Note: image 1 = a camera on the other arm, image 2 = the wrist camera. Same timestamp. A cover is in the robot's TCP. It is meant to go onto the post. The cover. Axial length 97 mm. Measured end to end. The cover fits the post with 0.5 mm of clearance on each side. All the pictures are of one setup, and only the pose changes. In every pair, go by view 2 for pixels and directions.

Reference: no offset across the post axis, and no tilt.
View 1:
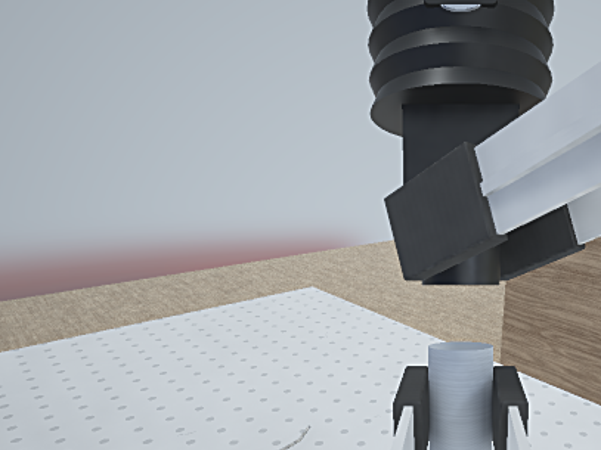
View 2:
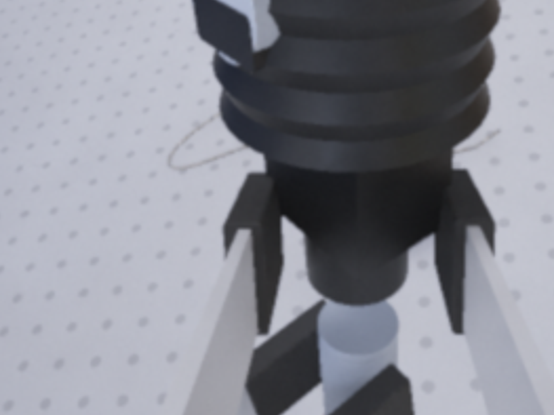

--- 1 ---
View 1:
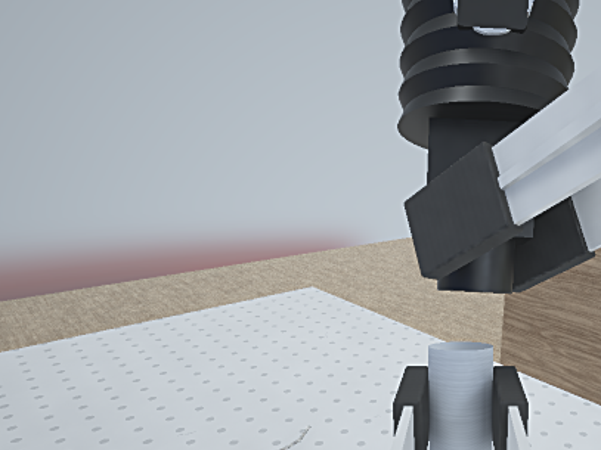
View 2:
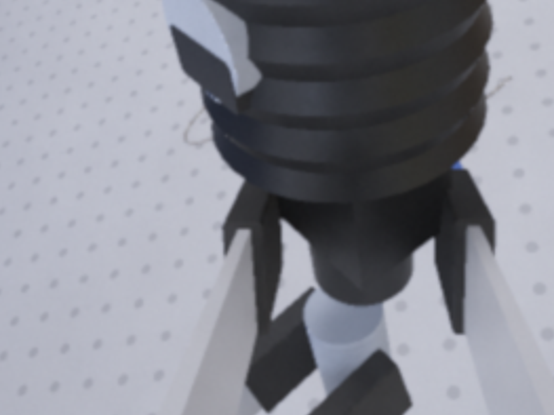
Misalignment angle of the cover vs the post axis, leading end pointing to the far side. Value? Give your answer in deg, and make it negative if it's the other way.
2
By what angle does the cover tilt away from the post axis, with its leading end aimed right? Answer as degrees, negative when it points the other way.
-3
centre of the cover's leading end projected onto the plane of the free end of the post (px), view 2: (370,307)
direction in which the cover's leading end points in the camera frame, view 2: [0.10, 0.74, 0.66]
